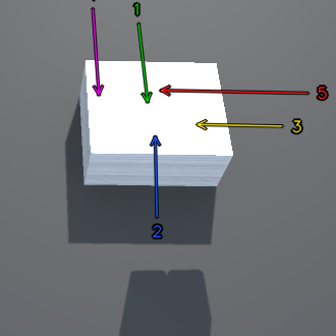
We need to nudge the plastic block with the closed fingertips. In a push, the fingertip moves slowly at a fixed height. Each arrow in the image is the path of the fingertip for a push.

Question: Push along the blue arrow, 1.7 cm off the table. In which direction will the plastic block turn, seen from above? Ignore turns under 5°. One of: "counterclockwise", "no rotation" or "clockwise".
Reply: no rotation
